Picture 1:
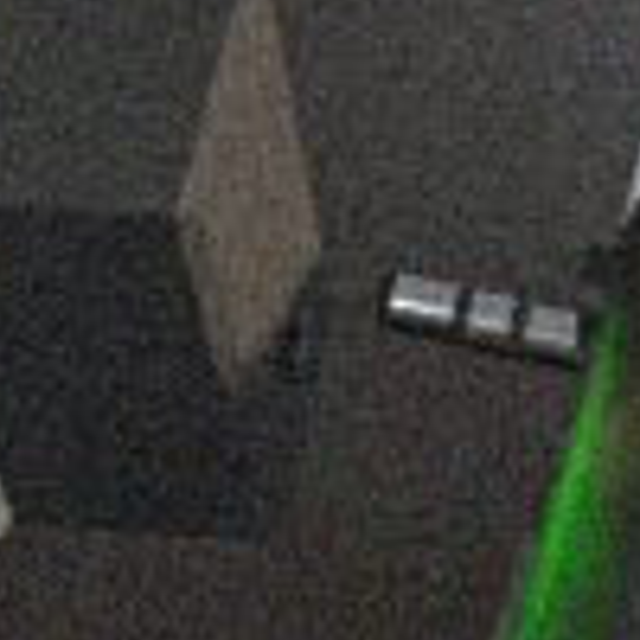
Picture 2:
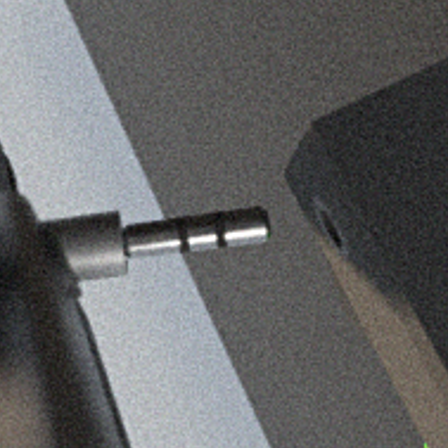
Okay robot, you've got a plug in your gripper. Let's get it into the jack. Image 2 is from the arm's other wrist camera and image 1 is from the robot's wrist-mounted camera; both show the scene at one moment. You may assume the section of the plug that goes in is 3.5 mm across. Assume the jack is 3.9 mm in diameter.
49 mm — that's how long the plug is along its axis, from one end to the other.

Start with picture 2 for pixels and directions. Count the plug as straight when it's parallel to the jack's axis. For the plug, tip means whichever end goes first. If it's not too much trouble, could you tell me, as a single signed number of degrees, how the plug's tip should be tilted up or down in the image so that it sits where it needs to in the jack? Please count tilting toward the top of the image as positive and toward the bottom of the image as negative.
+17°

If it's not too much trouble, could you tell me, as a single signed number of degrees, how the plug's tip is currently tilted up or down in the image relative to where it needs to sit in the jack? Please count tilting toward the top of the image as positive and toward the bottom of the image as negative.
-17°

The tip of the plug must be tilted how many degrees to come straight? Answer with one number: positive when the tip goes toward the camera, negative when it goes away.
-2°

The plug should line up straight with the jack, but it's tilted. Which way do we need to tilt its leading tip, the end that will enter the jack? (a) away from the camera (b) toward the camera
a

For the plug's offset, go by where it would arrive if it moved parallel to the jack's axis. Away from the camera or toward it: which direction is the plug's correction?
Toward the camera.
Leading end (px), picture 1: [380, 298]
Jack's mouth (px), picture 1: [290, 350]
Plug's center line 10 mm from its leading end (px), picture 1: [542, 335]
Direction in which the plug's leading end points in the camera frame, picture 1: [-0.94, -0.25, -0.22]
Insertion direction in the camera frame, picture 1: [-1.00, -0.06, 0.02]
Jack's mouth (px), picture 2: [331, 228]
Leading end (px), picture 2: [268, 223]
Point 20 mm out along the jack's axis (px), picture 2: [125, 322]
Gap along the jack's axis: 3.7 mm
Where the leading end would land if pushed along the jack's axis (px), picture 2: [304, 206]
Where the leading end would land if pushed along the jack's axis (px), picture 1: [319, 294]

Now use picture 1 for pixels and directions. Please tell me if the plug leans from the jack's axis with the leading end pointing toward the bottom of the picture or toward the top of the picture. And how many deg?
9 degrees up

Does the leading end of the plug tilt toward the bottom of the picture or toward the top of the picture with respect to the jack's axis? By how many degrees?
9 degrees up
